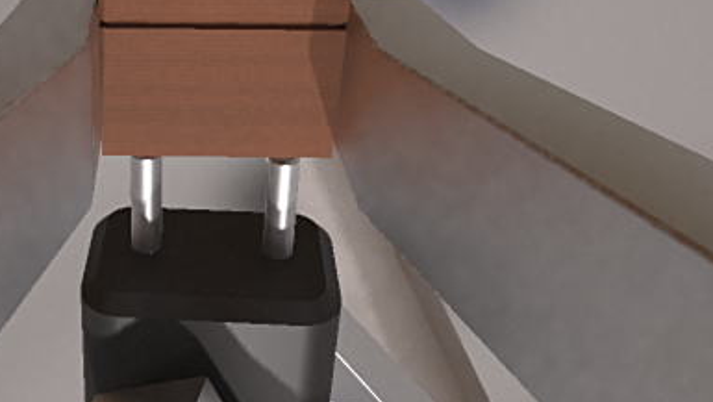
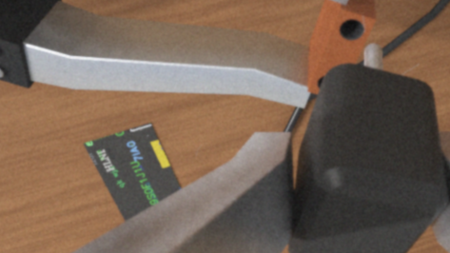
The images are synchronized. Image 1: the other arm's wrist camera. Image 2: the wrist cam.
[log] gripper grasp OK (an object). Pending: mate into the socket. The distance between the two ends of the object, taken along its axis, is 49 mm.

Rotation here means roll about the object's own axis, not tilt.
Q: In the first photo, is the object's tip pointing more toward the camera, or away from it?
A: Toward
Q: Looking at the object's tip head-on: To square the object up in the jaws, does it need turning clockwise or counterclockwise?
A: Clockwise
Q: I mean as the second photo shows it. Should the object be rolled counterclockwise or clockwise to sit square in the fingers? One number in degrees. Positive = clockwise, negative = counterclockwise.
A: -16
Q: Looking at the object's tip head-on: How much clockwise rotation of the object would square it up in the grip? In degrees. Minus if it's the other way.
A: 16
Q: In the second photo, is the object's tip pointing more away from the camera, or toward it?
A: Away
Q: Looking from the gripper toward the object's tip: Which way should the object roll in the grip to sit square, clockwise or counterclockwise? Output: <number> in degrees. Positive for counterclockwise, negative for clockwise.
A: 16
